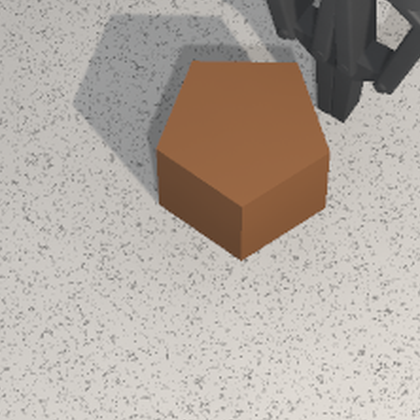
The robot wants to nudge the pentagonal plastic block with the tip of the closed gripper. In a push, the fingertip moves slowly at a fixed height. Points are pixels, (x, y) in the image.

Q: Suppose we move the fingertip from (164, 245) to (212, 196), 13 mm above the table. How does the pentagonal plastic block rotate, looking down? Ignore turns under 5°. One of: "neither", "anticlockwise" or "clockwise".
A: neither
